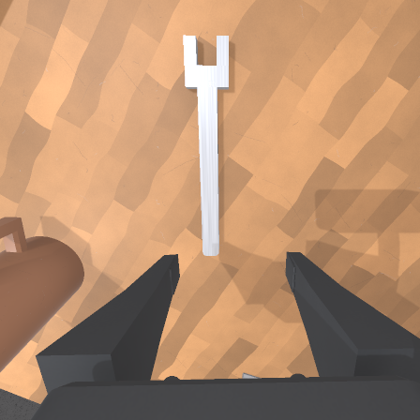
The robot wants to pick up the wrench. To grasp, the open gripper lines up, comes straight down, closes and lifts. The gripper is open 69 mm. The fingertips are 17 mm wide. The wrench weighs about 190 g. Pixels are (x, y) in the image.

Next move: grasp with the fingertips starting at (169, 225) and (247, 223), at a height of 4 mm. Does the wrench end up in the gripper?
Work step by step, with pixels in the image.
Way in: clear.
The fingers overlap it by 5 mm from their tips.
Width at the pads: 14 mm
Once gripped, the pads press on it head-on.
Weight: about 190 g
Center of mass: (209, 149), 66 mm horizontally from the middle of where it's gripped
The pads can hold that.
Answer: Yes
